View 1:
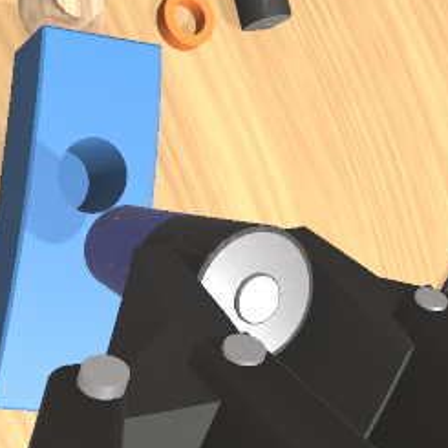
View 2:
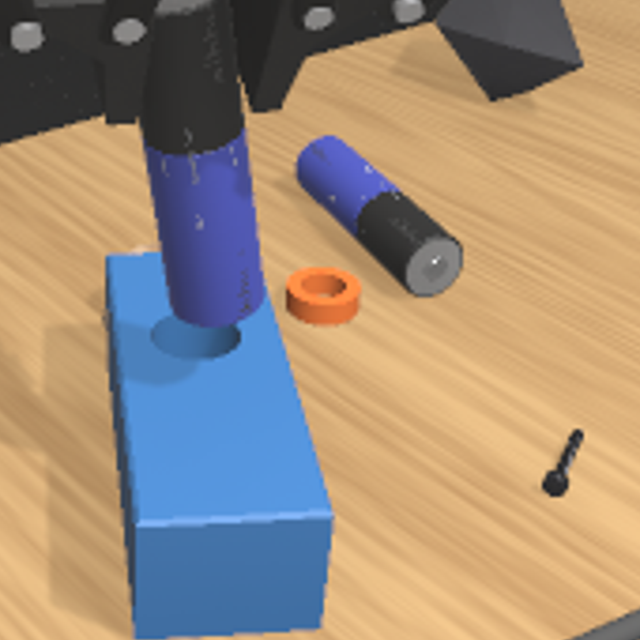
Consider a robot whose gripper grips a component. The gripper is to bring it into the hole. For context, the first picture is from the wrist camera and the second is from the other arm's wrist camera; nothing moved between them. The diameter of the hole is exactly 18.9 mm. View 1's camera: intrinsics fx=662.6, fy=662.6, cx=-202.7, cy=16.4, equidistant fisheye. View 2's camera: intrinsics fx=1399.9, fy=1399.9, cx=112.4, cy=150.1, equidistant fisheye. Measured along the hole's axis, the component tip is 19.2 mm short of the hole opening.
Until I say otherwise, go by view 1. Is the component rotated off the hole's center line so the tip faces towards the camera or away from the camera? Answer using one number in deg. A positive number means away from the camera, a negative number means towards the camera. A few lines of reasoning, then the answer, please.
Tip at (123, 247)
50 mm back along its center line: (211, 281)
If it were straight, that would be at (259, 248)
The difference has a component of 46.2 px towards the camera
At about 5.43 px/mm, that's 46.2 / 5.43 = 8.5 mm
Its rear end leans asin(8.5 / 50) = 10° that way, so its tip points away from the camera
Answer: 10
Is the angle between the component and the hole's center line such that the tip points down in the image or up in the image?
Up
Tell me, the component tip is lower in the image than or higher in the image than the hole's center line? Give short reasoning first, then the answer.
Tip at (123, 247), hole at (93, 175)
Gap along the axis ≈ 19.2 mm
Pushed straight in, it lands at (91, 245)
Its miss has a component of 70.1 px down in the image
Scale that way ≈ 4.08 px/mm
Offset = 70.1 / 4.08 = 17.2 mm
Answer: Lower
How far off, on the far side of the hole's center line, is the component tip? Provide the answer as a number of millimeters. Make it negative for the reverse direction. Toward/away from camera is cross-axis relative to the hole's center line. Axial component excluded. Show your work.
View 1: tip at (123, 247), hole at (93, 175)
View 2: tip at (217, 298), hole at (196, 335)
Let g be the gap along the axis, d the offset away from view 1's camera, and s the offset downward in view 1
s ≈ 17.2 mm
In view 1 it looks 4.1 mm out along the axis: 0.39 g + 0.91 d - 0.12 s = 4.1
In view 2 it looks 7.1 mm out along the axis: 0.84 g + 0.16 d - 0.51 s = 7.1
Solving: g = 19.2 mm, d = -1.4 mm
Answer: -1.4
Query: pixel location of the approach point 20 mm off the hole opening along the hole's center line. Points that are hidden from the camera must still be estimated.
(127, 167)
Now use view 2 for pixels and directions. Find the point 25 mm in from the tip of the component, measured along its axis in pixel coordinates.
(201, 189)
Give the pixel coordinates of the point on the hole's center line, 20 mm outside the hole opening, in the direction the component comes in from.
(198, 250)
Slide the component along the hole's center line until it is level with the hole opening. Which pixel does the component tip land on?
(214, 381)
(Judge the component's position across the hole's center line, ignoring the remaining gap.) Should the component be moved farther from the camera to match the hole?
Yes
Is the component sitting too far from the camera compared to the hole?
No
